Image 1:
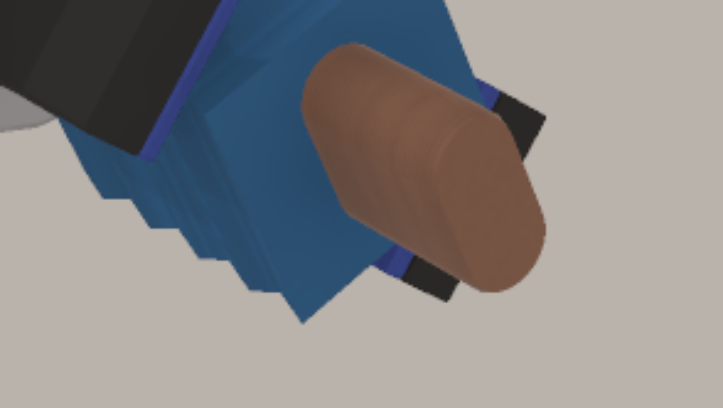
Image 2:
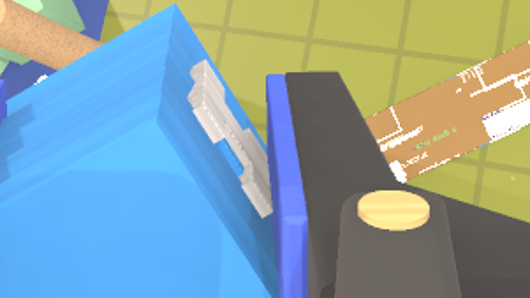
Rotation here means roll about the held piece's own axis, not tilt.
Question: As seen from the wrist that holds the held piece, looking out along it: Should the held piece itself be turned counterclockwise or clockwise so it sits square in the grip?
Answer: clockwise
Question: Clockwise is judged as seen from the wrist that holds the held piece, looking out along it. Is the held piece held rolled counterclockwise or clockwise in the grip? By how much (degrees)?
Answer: counterclockwise, 30°
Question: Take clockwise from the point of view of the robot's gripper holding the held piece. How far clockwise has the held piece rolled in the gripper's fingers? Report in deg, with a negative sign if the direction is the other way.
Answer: -30
